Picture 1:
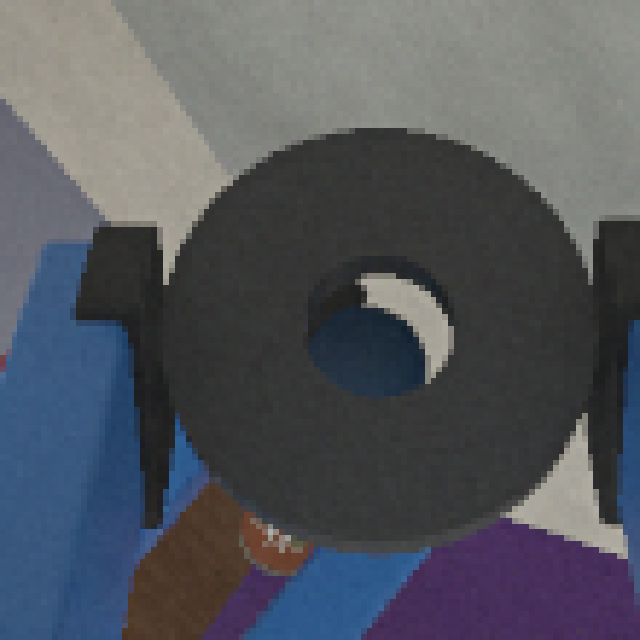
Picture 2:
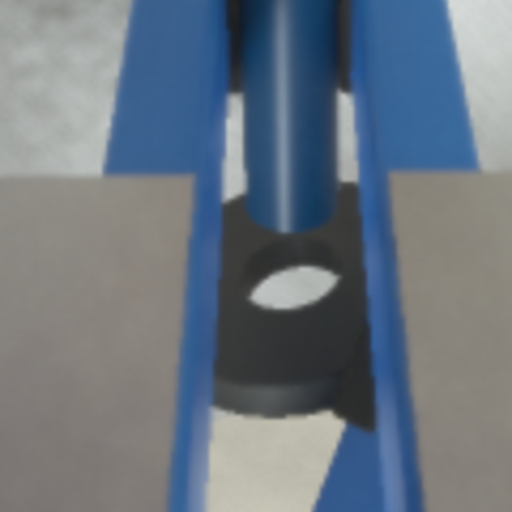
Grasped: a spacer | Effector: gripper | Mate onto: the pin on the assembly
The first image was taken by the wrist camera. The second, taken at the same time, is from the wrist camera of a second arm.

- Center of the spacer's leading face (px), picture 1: (378, 344)
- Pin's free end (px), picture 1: (366, 365)
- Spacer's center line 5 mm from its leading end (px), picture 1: (378, 325)
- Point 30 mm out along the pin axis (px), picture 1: (404, 287)
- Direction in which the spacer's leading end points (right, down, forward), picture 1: [0.01, 0.39, 0.92]
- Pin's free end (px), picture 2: (291, 202)
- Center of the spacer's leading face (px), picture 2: (290, 271)
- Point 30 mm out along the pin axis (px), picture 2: (293, 381)
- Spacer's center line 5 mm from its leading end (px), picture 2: (296, 300)
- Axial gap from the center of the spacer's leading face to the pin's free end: 10.8 mm
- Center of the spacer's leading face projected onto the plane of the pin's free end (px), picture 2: (289, 204)
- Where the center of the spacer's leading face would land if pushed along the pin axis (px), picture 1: (366, 369)
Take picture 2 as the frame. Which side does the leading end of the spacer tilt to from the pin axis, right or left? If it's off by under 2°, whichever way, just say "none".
Left
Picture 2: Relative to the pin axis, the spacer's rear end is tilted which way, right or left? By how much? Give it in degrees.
9° right
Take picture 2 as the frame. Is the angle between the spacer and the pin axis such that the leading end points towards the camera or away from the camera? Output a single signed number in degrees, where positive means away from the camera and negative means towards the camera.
-1
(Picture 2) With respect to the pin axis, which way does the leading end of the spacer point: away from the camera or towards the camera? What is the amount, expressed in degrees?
1° towards
